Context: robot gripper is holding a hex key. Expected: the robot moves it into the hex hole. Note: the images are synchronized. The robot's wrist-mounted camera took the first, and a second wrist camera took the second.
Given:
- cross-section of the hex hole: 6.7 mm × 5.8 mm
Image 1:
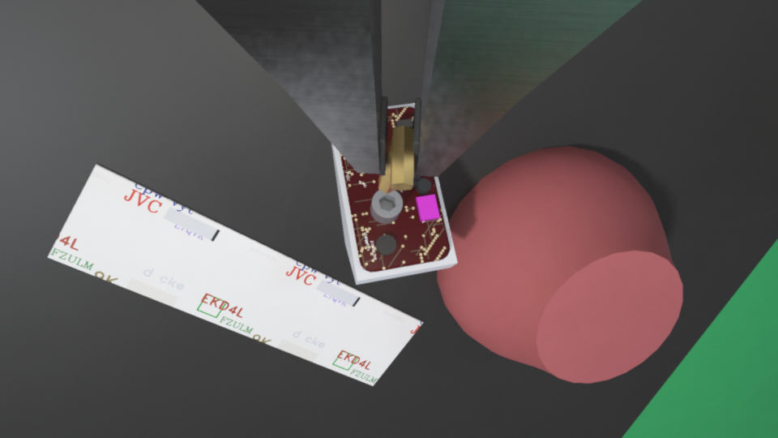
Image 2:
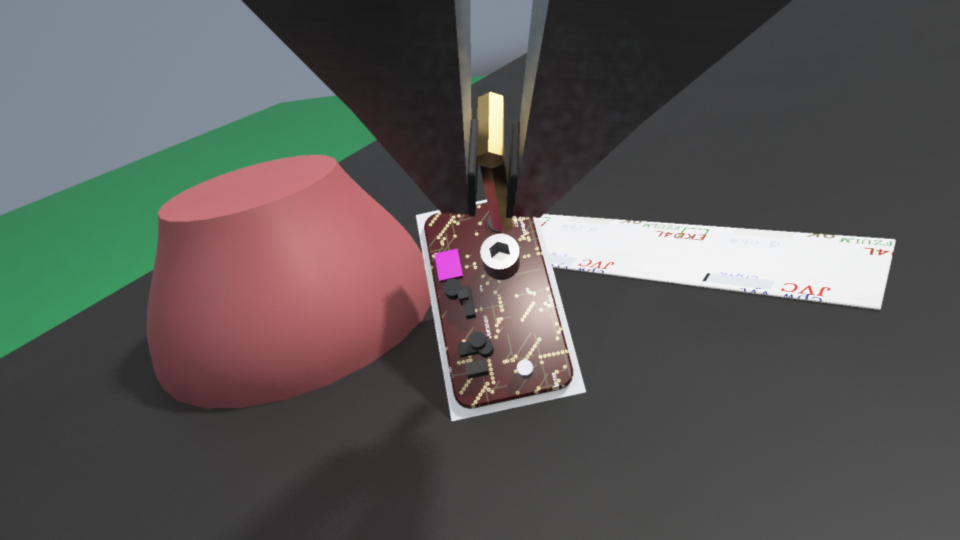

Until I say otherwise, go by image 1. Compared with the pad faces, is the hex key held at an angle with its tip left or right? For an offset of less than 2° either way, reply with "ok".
Left

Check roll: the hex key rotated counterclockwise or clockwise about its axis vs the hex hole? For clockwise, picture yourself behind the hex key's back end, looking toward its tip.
Clockwise

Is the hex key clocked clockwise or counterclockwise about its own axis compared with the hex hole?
Clockwise

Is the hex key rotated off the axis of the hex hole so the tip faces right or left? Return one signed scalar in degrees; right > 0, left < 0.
-1
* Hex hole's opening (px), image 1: (387, 202)
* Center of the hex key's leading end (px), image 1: (386, 185)
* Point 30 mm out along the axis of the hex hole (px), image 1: (397, 175)
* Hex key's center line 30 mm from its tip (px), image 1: (399, 149)
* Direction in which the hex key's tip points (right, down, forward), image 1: [-0.12, 0.25, 0.96]
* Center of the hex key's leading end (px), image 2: (503, 223)
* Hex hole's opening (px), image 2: (499, 251)
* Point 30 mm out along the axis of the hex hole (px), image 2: (491, 200)
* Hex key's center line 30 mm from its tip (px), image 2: (492, 160)
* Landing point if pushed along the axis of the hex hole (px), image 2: (507, 252)
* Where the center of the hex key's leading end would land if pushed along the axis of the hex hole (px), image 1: (381, 201)
